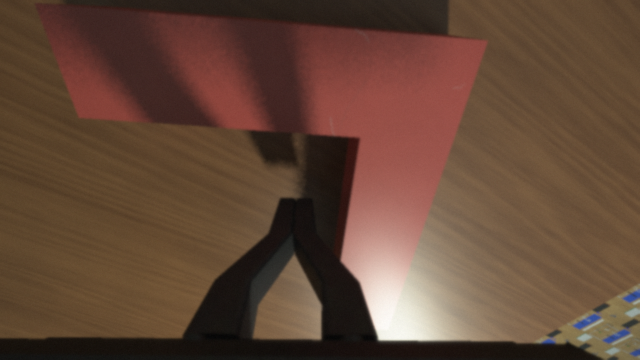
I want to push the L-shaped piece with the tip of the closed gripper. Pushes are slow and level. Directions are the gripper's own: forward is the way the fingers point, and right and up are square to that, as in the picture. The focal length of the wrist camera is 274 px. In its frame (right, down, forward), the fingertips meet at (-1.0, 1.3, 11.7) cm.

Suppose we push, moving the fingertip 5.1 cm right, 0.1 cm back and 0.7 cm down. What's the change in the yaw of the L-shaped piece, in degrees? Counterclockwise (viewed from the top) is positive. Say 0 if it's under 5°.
22

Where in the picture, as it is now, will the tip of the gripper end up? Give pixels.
(413, 223)

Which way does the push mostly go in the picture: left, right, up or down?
right
